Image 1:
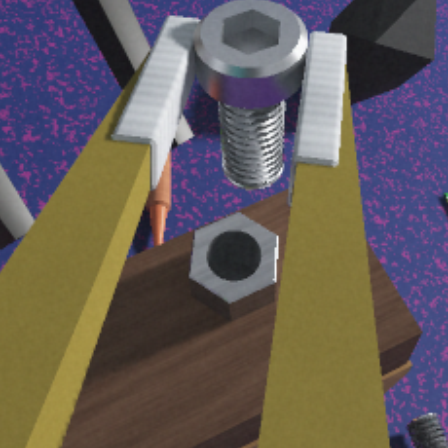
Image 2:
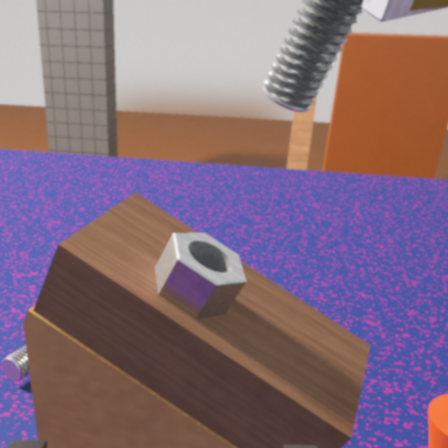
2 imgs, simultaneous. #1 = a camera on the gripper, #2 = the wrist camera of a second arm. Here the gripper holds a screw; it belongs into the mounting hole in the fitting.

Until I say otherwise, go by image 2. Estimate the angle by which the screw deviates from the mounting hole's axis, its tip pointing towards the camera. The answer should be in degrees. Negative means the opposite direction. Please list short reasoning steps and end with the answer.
If it were straight, the screw would be seen about 77° from end-on
It's seen about 71° from end-on
Its back end leans 77 - 71 = 6° closer to the camera, so its tip points farther from the camera
Final answer: -6
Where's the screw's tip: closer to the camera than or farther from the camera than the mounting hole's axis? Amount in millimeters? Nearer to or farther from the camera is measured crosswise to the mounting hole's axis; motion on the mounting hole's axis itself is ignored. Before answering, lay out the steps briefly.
Image 2: tip at (286, 98), mounting hole at (210, 256)
Image 1: tip at (252, 166), mounting hole at (234, 255)
Let g be the gap along the axis, d the offset away from image 2's camera, and s the offset to the right in image 2
s ≈ -3.4 mm
In image 2 it looks 38.3 mm out along the axis: 0.88 g + 0.47 d + 0.01 s = 38.3
In image 1 it looks 16.7 mm out along the axis: 0.41 g - 0.8 d - 0.44 s = 16.7
Solving: g = 42.2 mm, d = 2.6 mm
Final answer: Farther, 2.6 mm
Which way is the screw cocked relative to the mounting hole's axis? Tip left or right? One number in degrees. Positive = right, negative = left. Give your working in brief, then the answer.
Tip at (286, 98)
10 mm back along its center line: (308, 54)
If it were straight, that would be at (311, 54)
The difference has a component of 2.7 px left
At about 4.73 px/mm, that's 2.7 / 4.73 = 0.6 mm
Its back end leans asin(0.6 / 10) = 3° that way, so its tip points right
Final answer: 3
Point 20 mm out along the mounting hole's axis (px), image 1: (232, 216)
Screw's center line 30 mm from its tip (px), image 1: (250, 56)
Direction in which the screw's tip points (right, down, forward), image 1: [0.01, 0.66, 0.75]
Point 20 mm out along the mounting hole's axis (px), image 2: (248, 192)
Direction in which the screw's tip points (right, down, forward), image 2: [-0.32, 0.63, 0.71]
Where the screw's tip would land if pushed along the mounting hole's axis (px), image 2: (201, 245)
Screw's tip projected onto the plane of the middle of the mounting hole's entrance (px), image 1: (252, 256)
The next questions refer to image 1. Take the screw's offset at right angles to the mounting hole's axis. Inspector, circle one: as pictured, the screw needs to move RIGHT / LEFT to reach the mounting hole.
Left
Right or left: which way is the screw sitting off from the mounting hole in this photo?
right
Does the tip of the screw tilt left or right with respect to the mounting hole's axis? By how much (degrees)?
Right, 1°
